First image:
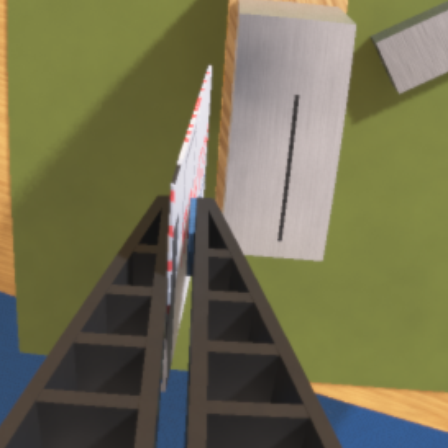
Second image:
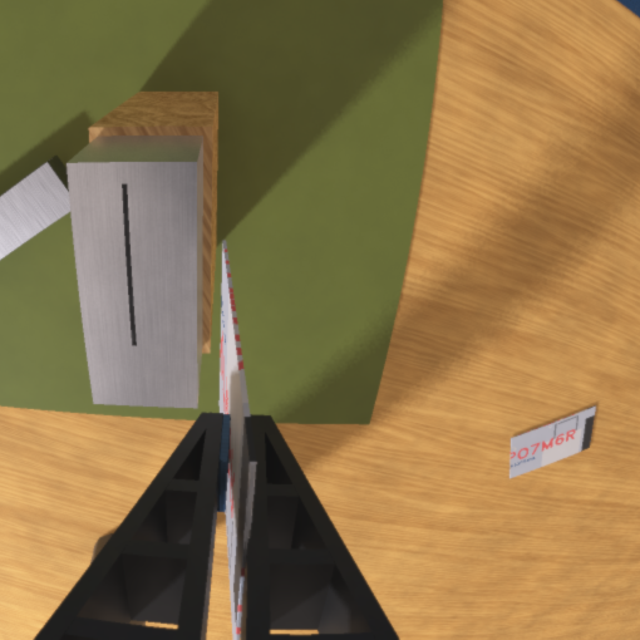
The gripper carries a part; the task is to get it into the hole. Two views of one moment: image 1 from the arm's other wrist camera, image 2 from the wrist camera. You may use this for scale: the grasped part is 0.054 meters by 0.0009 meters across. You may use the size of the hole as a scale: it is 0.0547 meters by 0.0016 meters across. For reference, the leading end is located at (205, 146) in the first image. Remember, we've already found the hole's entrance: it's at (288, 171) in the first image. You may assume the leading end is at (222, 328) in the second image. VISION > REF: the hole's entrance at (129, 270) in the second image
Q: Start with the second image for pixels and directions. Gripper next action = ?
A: Swing the part's rear end 2° left and 3° to the far side, pivoting on its leading end. Shift the part 30.4 mm left and 5.8 mm to the near side. Then push it straight in.
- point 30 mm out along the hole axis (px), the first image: (295, 207)
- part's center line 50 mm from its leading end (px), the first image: (187, 219)
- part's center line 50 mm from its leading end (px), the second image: (231, 441)
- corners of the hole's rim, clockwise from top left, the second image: (121, 186), (127, 186), (136, 344), (131, 343)
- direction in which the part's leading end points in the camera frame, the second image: [-0.03, -0.43, 0.90]
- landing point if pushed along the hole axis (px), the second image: (222, 305)
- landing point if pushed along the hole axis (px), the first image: (206, 133)

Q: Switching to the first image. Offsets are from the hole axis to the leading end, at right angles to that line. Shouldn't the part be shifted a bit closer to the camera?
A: No

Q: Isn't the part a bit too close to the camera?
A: Yes

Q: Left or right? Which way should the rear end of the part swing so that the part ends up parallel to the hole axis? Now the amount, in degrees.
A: right, 3°

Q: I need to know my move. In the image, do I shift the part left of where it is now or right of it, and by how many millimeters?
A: Right of it, 27.0 mm

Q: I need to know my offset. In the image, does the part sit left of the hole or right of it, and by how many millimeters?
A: Left of it, 27.0 mm
